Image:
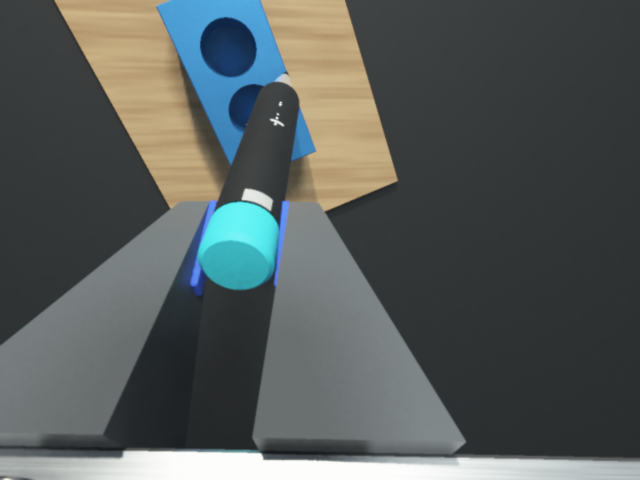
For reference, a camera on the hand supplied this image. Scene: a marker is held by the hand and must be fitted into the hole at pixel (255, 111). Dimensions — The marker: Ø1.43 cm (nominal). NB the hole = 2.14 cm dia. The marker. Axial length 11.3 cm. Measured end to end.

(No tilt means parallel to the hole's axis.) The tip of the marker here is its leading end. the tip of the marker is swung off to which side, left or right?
right
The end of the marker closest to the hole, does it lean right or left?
It leans right.
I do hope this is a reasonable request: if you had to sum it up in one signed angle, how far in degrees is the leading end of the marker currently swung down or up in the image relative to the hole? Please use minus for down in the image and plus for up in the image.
+17°
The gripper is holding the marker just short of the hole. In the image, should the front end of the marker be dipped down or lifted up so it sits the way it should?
down
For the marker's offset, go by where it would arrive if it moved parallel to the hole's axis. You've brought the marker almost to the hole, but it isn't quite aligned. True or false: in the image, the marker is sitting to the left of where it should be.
False
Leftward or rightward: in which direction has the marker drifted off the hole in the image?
Rightward
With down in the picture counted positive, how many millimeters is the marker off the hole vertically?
-14.7 mm
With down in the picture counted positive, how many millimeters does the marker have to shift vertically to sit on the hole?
14.7 mm
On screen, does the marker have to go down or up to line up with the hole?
Down
